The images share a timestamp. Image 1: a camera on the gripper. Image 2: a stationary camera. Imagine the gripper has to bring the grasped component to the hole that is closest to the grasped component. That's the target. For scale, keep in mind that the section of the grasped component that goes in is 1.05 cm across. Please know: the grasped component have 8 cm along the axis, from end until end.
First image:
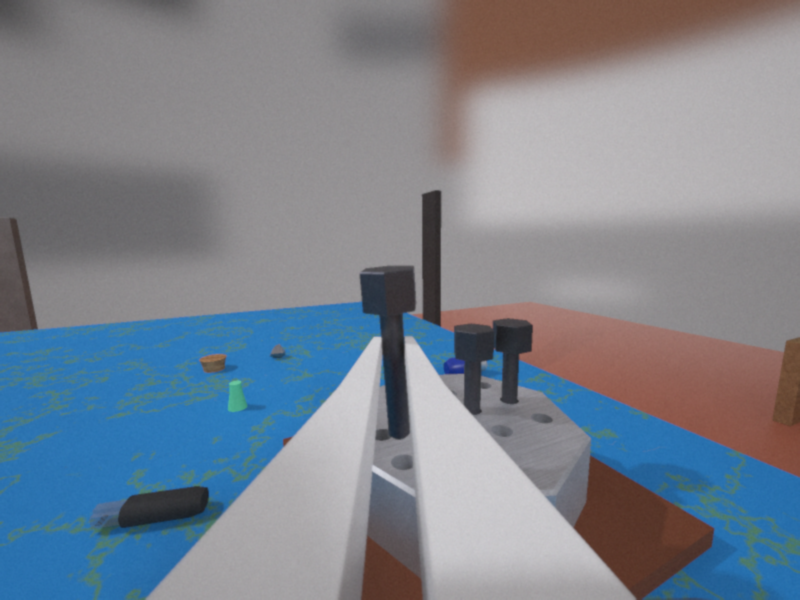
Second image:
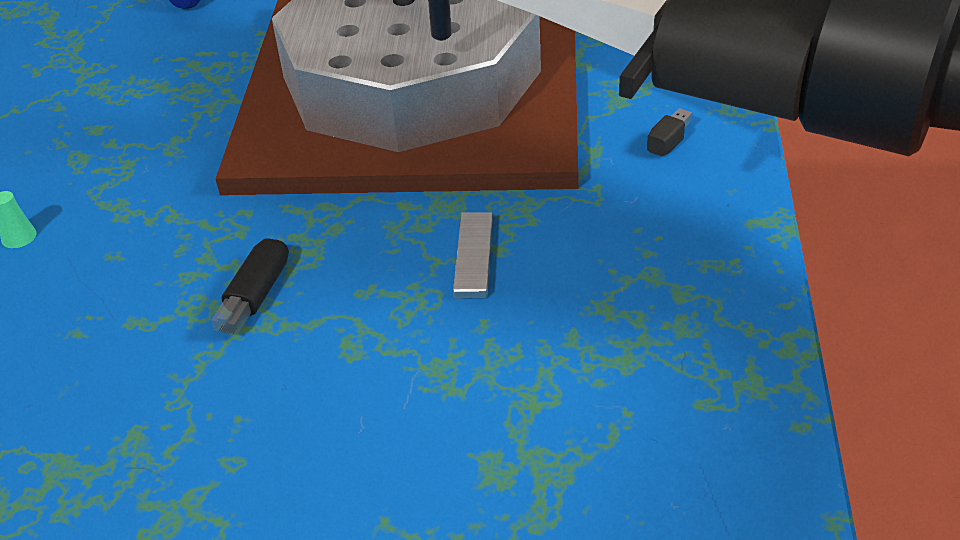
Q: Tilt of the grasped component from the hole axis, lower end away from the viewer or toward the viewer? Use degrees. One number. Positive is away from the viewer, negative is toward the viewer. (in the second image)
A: 4
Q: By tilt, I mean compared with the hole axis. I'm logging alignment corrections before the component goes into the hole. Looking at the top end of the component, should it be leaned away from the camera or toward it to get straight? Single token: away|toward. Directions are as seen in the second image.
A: away
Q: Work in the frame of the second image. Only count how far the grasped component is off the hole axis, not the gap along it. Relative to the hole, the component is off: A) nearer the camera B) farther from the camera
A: A
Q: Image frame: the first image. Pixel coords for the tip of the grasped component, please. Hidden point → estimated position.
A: (399, 435)
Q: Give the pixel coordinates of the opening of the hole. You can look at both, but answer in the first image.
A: (403, 461)
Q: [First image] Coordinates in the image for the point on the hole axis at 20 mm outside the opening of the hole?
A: (402, 423)
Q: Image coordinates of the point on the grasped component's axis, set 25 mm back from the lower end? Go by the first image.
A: (396, 387)
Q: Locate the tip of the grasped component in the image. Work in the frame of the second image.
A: (441, 36)
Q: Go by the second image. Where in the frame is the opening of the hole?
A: (445, 59)
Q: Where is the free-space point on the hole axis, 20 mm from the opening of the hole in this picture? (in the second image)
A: (441, 24)
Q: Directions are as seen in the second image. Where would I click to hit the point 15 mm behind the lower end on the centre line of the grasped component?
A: (439, 11)
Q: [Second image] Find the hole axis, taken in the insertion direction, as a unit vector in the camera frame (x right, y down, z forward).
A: [0.06, 0.74, 0.67]
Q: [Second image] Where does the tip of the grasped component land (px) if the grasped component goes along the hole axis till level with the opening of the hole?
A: (443, 60)
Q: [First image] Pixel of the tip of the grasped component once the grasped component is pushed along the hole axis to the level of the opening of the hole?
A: (400, 462)
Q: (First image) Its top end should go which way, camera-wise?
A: Away from the camera.
